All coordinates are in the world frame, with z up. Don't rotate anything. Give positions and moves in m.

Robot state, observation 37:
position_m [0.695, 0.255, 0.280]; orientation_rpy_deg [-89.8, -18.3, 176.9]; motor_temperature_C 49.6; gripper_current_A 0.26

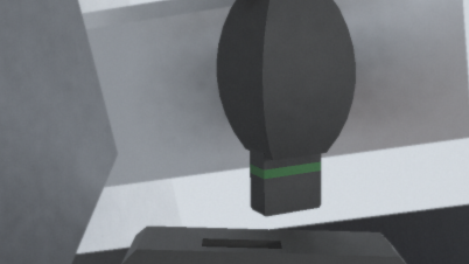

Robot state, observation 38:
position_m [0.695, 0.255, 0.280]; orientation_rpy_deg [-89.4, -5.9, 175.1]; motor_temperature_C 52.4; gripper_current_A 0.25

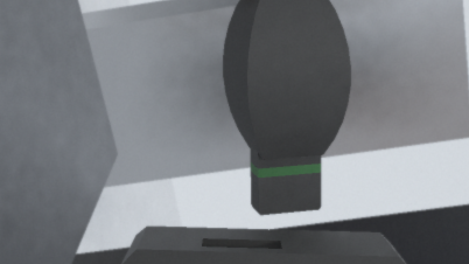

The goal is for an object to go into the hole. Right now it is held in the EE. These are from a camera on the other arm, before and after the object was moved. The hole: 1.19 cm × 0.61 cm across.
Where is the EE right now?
[0.695, 0.255, 0.280]
